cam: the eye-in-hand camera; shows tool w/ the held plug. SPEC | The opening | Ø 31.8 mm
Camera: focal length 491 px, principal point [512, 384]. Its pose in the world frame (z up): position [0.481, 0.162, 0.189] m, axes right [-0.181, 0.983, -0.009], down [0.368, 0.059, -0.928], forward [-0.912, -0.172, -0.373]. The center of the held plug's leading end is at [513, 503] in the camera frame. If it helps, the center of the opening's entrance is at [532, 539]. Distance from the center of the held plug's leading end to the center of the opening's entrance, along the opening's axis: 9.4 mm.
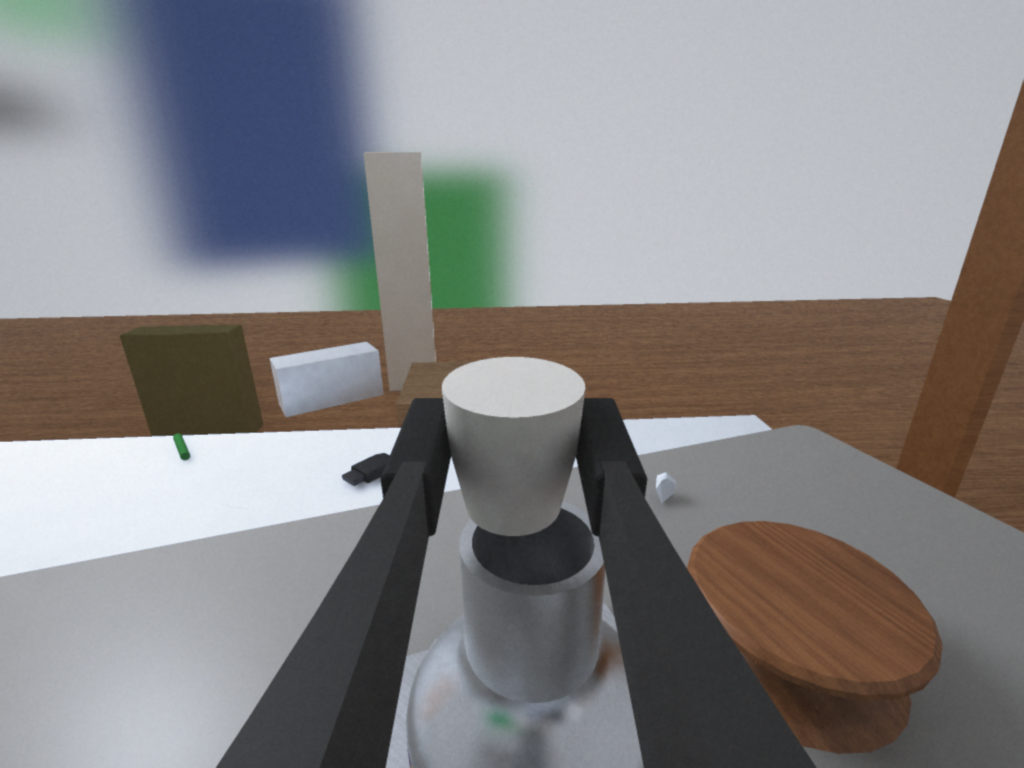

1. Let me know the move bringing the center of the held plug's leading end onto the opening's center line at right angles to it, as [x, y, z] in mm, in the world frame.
[1.7, 5.4, 0.0]

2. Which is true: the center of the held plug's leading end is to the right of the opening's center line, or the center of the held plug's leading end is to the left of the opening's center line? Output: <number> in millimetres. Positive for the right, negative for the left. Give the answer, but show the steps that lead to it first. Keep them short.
Bottom at [513, 503], opening at [532, 539]
Gap along the axis ≈ 9.4 mm
Pushed straight in, it lands at [513, 532]
Its miss has a component of 19.1 px to the left
Scale that way ≈ 3.8 px/mm
Offset = 19.1 / 3.8 = 5.0 mm
So: -5.0

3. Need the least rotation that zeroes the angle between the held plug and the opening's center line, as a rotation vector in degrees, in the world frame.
[1, -3, 0]

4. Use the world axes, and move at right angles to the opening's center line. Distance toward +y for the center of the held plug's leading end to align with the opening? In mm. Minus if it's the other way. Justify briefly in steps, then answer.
Move to the right ≈ 5.0 mm, along [-0.16, 0.99, 0.00]
Move further from the camera ≈ -2.5 mm, along [-0.99, -0.16, 0.00]
y: 5.0 × 0.99 + -2.5 × -0.16 = 5.4 mm
So: 5.4

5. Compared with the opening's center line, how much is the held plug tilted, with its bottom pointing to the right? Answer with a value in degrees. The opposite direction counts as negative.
-1

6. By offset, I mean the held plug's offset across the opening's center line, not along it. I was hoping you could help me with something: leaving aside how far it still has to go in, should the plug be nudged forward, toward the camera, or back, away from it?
forward

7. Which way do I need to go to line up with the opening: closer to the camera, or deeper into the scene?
Closer to the camera.

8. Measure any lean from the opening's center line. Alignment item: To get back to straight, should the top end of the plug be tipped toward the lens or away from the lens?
The top end should be tipped 3° away from the lens.

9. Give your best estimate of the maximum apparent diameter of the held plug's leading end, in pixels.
94 px

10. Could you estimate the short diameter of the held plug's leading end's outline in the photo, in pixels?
60 px

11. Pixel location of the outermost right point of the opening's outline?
[593, 539]

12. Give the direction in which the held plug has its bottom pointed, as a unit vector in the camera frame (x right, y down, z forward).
[0.00, 0.91, 0.42]

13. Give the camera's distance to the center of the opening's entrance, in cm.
13.4 cm

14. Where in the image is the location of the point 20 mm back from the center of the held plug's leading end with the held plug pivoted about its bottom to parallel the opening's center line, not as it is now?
[512, 434]
